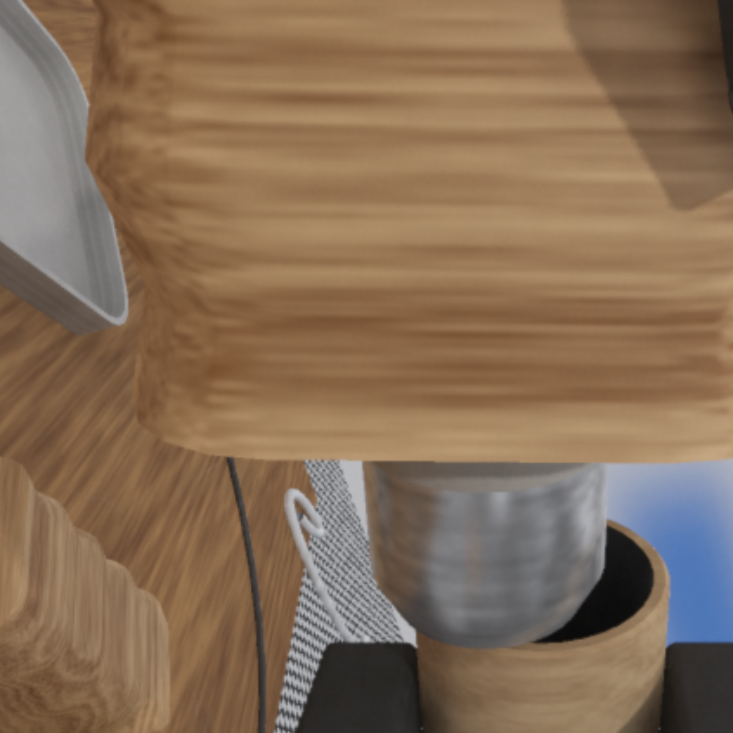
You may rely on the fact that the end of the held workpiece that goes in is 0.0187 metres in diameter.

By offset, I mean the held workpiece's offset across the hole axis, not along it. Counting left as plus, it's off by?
4.4 mm

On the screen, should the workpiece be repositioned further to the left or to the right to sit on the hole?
It should be repositioned further to the right.

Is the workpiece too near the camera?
Yes

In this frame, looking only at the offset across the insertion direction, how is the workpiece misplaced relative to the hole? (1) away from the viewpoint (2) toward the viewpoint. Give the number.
2

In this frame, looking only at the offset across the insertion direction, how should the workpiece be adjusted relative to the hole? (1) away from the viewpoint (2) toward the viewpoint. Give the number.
1
